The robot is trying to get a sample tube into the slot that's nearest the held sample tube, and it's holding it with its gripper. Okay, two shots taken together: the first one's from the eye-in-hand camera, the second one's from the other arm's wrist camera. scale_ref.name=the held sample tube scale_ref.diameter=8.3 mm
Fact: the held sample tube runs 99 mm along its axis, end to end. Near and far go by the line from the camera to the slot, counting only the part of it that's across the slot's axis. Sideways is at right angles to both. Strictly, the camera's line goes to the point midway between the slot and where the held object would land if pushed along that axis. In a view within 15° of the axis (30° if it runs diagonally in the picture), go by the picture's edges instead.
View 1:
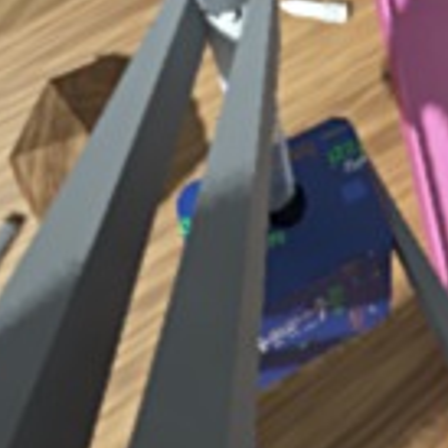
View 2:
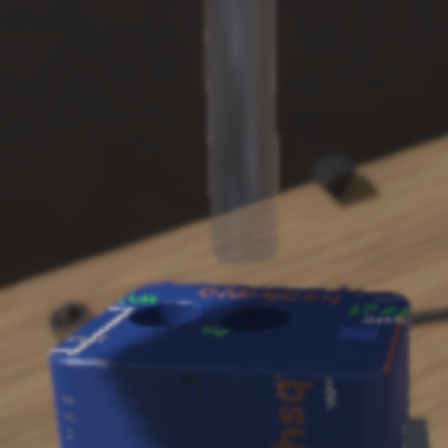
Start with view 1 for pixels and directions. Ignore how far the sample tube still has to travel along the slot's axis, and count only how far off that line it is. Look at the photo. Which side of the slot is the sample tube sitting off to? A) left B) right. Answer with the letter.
A
